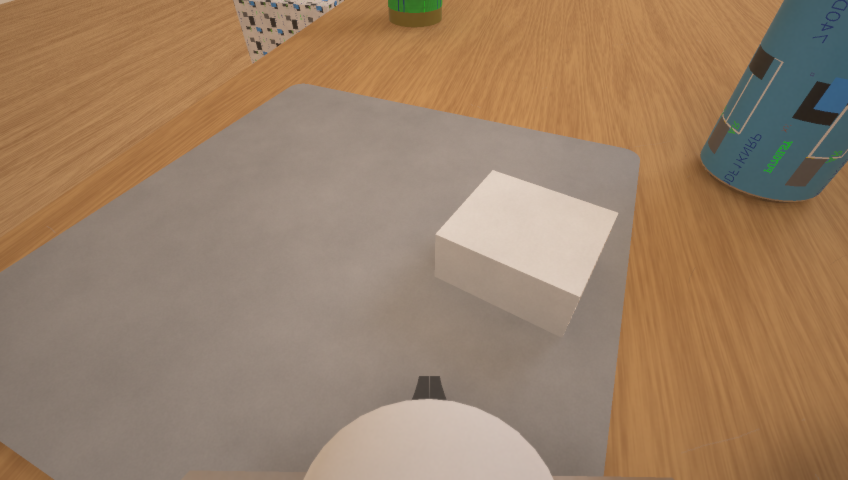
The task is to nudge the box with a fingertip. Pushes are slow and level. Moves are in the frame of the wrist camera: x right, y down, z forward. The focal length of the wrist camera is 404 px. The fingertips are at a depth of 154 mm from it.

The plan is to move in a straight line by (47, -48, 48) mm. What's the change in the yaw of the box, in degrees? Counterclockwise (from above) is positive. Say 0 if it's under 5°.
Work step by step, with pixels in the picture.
The push goes from (429, 389) to (520, 257).
In the picture, it goes mostly up.
The center of mass is at (524, 245). Projected to the push's height, it's at (520, 260).
The push's line passes through the center of mass.
Pushing up, through the center of mass, slides it with almost no turn.
Answer: 0

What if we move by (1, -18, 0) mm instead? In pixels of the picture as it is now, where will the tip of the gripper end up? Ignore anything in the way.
(431, 341)
